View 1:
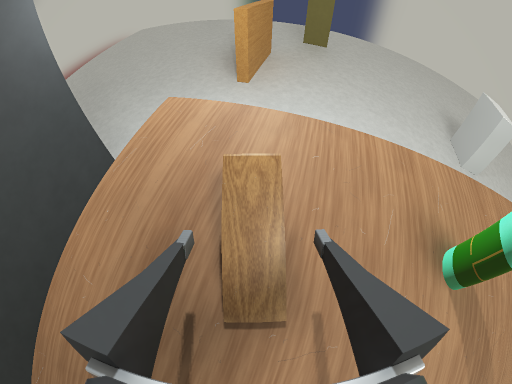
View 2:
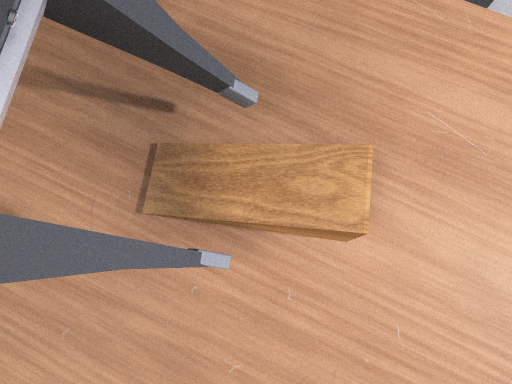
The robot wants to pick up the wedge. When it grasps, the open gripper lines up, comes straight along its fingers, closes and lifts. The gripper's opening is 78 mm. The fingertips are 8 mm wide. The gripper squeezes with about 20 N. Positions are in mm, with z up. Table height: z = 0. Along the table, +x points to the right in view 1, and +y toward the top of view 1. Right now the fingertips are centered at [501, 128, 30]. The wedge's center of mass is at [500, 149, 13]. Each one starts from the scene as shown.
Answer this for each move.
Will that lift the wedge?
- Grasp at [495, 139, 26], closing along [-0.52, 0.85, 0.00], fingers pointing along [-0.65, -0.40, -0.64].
No
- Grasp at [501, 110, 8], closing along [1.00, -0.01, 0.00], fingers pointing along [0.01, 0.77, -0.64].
Yes
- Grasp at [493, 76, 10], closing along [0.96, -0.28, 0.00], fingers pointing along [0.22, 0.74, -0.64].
No
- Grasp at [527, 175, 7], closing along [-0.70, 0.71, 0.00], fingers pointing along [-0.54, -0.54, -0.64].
No
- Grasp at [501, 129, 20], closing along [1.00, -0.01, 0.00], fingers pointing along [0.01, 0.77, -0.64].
Yes
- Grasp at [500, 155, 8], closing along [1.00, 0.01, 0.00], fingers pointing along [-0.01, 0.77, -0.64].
Yes
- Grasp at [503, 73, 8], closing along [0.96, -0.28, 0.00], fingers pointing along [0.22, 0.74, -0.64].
No
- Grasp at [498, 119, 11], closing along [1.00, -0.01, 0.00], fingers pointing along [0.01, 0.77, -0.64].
Yes
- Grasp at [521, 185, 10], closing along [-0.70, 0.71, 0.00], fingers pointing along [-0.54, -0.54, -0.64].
No
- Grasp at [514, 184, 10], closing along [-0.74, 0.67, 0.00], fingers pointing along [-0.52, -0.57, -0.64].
No
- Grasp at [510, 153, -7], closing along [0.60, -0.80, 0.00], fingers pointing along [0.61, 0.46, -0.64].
No
